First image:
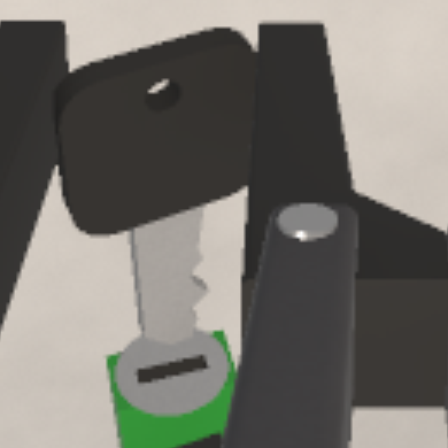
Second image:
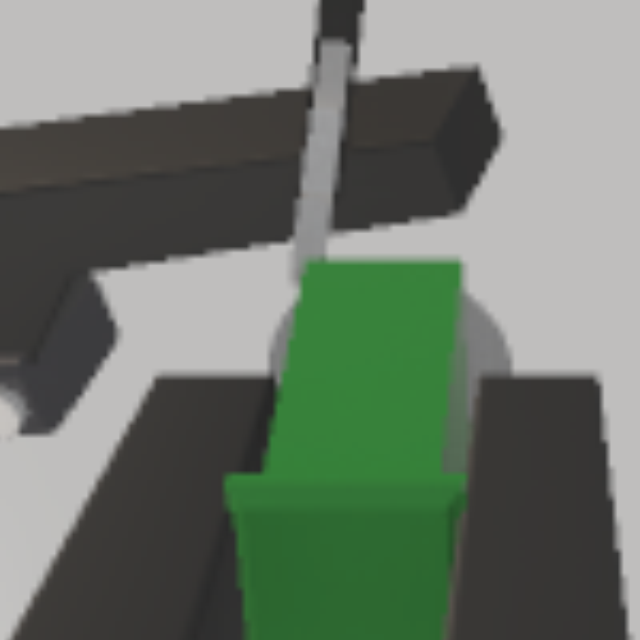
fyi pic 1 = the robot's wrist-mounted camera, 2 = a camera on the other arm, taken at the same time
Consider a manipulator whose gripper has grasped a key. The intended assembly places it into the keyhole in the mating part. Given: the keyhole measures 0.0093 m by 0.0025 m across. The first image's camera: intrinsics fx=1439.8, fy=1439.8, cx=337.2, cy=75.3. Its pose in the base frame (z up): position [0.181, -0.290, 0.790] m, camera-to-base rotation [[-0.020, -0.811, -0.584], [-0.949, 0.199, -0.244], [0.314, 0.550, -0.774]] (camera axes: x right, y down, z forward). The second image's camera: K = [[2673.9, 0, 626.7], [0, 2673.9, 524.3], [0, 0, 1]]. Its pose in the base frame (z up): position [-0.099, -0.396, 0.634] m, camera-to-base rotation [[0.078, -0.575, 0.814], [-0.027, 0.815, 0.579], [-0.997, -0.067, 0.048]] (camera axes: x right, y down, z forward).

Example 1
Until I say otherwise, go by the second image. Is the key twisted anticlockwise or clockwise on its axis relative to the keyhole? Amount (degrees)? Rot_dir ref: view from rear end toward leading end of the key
9° anticlockwise
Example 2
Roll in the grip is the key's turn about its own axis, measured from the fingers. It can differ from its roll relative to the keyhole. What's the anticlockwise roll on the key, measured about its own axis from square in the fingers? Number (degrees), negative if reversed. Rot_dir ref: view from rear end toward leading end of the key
25
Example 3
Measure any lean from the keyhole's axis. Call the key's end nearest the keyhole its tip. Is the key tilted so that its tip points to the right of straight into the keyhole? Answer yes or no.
yes
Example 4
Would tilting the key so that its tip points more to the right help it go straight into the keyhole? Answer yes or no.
no
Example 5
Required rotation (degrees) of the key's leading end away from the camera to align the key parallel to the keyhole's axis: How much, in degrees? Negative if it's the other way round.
0
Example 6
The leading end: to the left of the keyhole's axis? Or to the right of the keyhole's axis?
Left
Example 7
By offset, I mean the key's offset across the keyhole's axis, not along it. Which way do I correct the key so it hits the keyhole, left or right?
right
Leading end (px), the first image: (178, 334)
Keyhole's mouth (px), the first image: (172, 369)
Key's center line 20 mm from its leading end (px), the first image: (169, 223)
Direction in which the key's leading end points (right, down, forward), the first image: [-0.02, 0.75, 0.66]
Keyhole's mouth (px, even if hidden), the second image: (390, 374)
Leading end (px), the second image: (308, 252)
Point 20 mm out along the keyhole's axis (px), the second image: (412, 215)
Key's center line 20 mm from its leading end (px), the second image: (328, 111)
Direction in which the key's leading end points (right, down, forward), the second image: [0.03, 0.59, -0.81]
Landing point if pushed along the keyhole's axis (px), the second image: (286, 368)
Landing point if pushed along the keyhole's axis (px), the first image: (185, 406)
